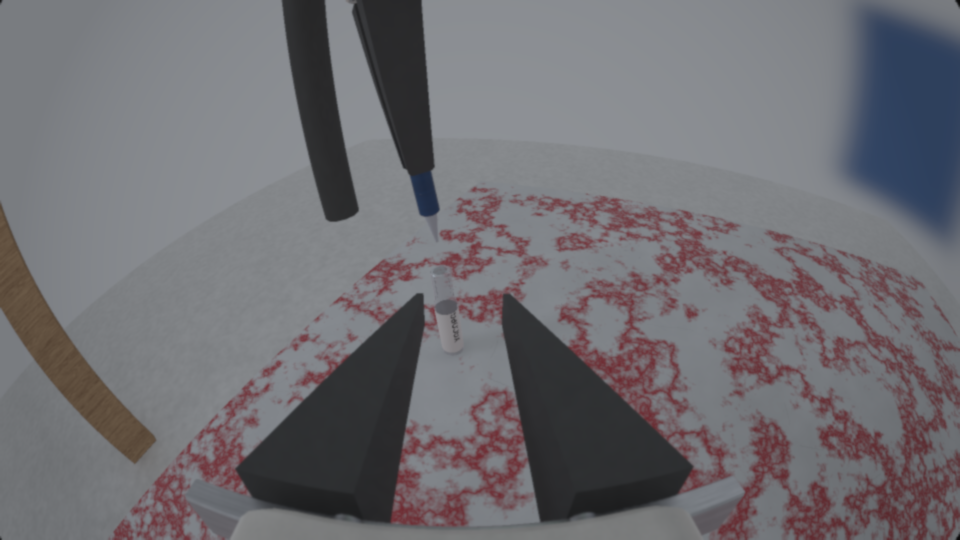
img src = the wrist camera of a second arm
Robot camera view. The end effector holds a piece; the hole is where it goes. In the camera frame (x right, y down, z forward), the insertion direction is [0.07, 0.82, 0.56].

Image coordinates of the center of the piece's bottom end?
(437, 241)

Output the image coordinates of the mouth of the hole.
(440, 270)

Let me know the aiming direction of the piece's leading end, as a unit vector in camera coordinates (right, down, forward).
[0.15, 0.80, 0.58]

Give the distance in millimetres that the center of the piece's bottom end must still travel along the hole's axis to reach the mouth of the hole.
22.0 mm

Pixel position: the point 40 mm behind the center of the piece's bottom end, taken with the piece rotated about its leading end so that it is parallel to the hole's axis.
(428, 184)

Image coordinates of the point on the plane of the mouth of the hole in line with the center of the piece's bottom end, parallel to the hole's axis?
(441, 269)

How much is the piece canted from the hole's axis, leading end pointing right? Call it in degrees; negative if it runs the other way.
5

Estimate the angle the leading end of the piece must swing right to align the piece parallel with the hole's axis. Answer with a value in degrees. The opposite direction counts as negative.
-5
